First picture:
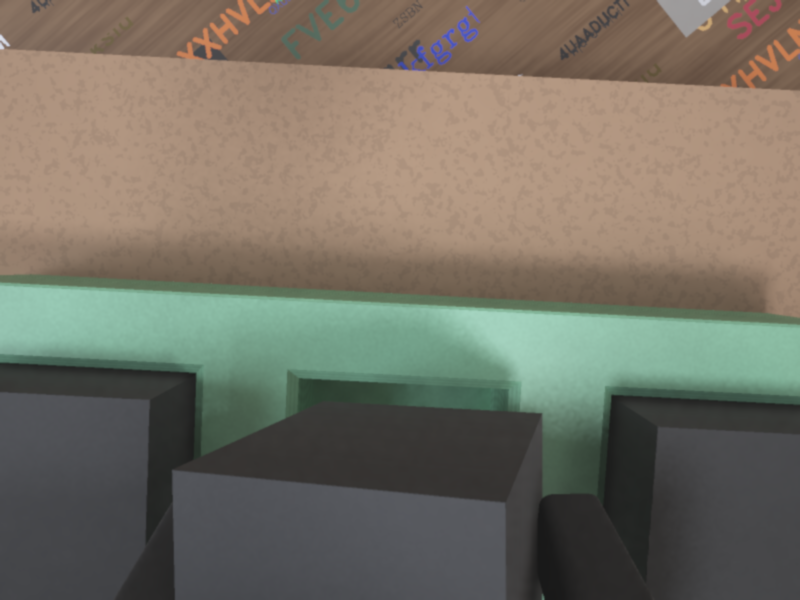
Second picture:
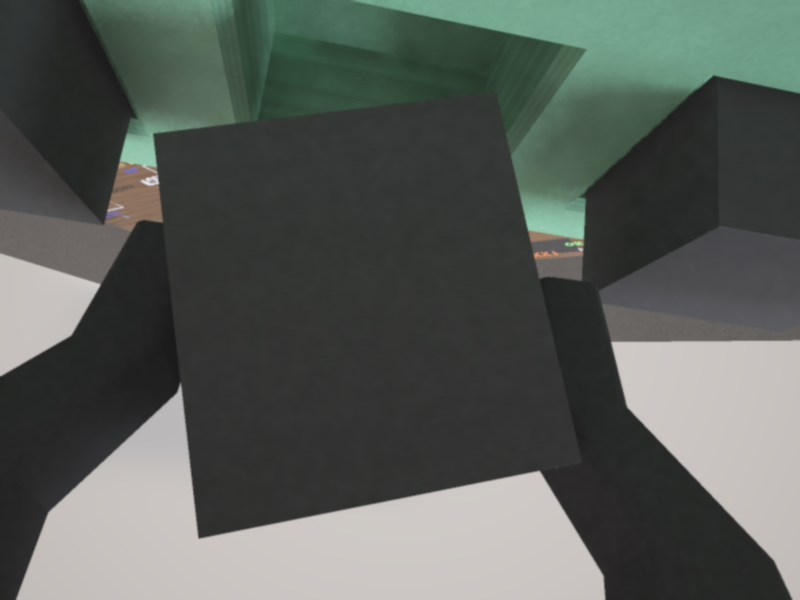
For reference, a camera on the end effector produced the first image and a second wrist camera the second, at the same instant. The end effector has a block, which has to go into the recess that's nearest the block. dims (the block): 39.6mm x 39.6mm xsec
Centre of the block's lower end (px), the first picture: [427, 518]
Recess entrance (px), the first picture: [398, 490]
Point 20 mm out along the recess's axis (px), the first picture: [397, 534]
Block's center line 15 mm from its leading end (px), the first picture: [402, 554]
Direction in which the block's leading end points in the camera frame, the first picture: [0.30, -0.04, 0.95]
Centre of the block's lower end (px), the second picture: [333, 180]
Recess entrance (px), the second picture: [379, 111]
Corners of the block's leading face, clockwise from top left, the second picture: [152, 133], [496, 91], [444, 209], [220, 241]
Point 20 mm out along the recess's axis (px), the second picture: [362, 235]
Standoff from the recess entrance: 12.4 mm
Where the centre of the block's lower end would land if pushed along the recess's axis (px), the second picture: [344, 104]
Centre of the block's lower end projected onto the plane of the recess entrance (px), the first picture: [425, 492]
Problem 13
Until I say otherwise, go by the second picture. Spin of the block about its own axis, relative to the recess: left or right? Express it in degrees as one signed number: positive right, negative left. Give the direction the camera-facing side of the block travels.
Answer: -3.7
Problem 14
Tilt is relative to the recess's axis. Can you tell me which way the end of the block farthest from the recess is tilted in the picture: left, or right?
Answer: Right
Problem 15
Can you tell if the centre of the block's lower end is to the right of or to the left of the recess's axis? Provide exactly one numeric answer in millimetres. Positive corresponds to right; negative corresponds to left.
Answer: -5.3
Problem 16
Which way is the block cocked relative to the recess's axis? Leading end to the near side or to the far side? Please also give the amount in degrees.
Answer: 0.6° to the near side
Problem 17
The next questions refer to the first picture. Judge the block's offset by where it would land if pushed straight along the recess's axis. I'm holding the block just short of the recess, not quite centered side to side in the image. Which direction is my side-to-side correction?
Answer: Leftward.
